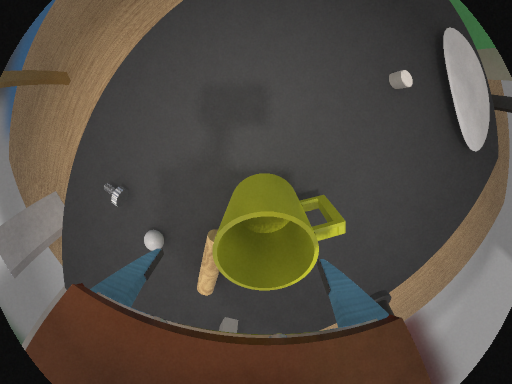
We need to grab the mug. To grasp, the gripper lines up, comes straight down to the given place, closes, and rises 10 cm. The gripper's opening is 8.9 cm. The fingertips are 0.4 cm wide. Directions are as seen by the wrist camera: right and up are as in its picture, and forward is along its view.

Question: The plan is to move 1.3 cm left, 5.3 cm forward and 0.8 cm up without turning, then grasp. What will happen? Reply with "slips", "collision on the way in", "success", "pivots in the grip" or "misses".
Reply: success

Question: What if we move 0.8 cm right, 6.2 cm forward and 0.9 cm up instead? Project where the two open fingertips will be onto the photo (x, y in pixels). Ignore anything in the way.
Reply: (204, 221) and (303, 225)

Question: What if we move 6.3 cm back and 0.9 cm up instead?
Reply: (72, 280) and (396, 316)

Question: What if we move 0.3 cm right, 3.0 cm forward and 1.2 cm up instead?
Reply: (184, 223) and (308, 229)

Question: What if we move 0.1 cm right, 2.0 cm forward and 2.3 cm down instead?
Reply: (181, 272) and (305, 280)
